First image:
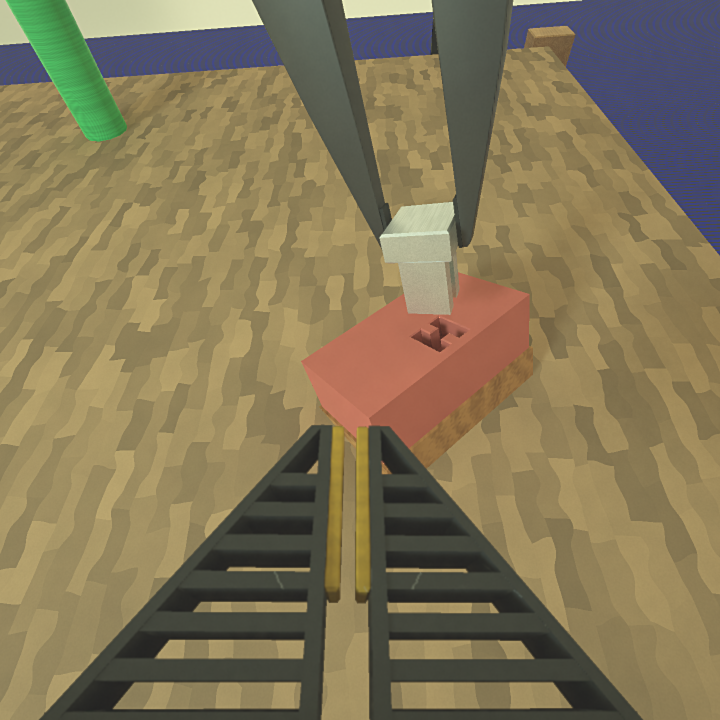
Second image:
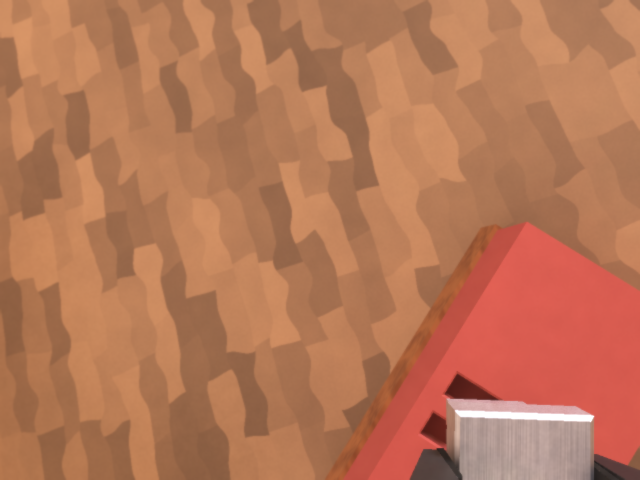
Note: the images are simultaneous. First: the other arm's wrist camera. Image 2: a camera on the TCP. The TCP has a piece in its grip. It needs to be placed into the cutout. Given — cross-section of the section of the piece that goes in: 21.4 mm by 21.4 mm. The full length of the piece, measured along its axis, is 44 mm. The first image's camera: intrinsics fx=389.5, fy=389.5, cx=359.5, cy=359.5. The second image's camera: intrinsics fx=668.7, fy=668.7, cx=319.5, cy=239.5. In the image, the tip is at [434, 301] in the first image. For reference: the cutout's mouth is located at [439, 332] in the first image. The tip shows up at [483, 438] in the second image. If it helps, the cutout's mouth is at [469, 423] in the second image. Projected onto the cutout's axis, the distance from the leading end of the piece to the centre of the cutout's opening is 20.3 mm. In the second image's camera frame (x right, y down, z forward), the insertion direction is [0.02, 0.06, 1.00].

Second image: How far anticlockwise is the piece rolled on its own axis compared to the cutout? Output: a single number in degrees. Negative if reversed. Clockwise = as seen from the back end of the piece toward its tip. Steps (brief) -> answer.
Across its tip, its midline runs from [445, 437] to [522, 440]
Matched to the cutout, that would run from [451, 417] to [516, 459]
So it's rolled about 31° anticlockwise
Answer: +31
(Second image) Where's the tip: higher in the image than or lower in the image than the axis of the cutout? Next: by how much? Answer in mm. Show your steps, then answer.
Tip at [483, 438], cutout at [469, 423]
Gap along the axis ≈ 20.3 mm
Pushed straight in, it lands at [469, 422]
Its miss has a component of 0.2 px toward the top of the picture
Scale that way ≈ 3.26 px/mm
Offset = 0.2 / 3.26 = 0.1 mm
Answer: Higher, 0.1 mm
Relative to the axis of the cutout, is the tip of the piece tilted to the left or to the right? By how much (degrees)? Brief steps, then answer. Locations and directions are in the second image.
Tip at [483, 438]
30 mm back along its center line: [509, 467]
If it were straight, that would be at [512, 469]
The difference has a component of 2.9 px to the left
At about 4.26 px/mm, that's 2.9 / 4.26 = 0.7 mm
Its back end leans asin(0.7 / 30) = 1° that way, so its tip points to the right
Answer: Right, 1°
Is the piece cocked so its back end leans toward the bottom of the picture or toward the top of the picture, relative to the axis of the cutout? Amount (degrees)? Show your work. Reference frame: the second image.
Tip at [483, 438]
30 mm back along its center line: [509, 467]
If it were straight, that would be at [512, 469]
The difference has a component of 2.1 px toward the top of the picture
At about 4.31 px/mm, that's 2.1 / 4.31 = 0.5 mm
Its back end leans asin(0.5 / 30) = 1° that way, so its tip points toward the bottom of the picture
Answer: Up, 1°
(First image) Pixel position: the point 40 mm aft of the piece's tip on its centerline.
[423, 226]
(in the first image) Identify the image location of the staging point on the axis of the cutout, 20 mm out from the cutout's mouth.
[434, 301]
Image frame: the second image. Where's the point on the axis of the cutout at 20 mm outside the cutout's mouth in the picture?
[483, 438]
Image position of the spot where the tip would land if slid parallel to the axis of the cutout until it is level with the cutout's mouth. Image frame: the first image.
[439, 332]
